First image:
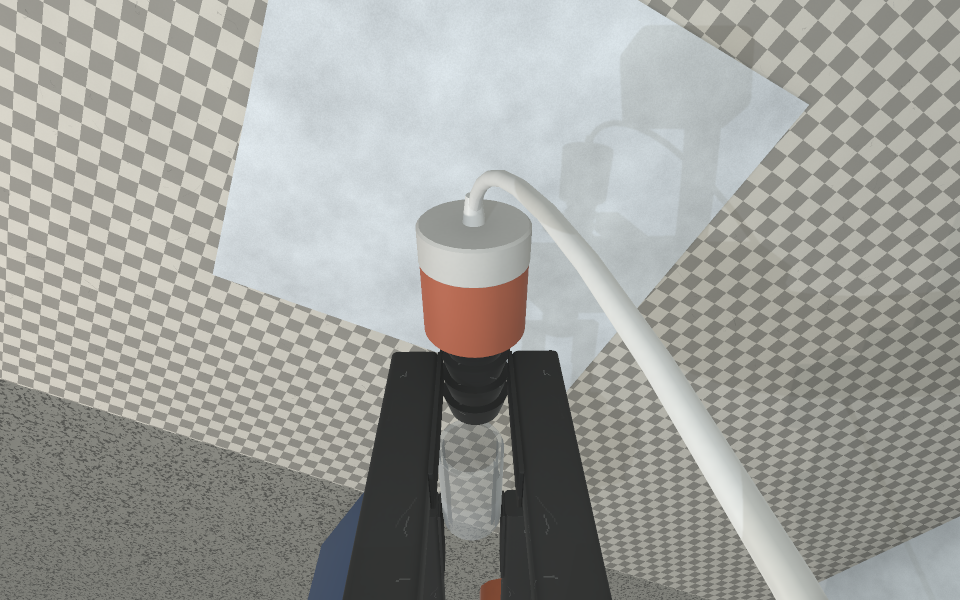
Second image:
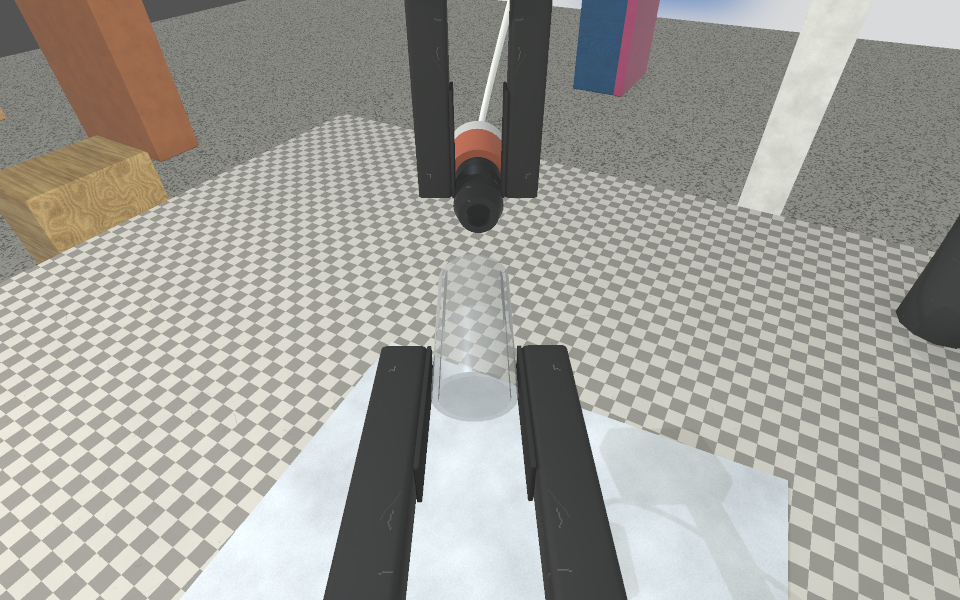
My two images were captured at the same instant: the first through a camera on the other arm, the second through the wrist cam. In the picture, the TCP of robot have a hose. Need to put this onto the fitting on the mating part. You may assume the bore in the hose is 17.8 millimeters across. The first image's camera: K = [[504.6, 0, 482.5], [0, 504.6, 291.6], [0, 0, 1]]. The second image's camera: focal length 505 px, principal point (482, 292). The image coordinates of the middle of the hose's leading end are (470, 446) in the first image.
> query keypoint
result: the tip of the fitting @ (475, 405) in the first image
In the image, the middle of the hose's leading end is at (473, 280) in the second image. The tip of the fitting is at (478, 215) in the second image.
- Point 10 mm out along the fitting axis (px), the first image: (475, 430)
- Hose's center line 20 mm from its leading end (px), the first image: (471, 479)
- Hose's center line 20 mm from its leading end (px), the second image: (474, 330)
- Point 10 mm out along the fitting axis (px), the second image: (479, 231)
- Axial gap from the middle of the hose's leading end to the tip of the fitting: 26.1 mm
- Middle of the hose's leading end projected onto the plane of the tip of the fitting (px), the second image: (473, 234)
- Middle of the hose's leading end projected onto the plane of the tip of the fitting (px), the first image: (469, 386)

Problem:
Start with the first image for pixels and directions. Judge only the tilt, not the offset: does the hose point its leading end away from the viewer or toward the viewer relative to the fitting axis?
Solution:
Toward

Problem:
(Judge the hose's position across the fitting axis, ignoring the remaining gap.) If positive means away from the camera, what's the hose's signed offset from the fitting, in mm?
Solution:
+7.4 mm

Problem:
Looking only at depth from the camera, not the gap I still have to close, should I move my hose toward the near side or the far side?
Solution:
Toward the near side.
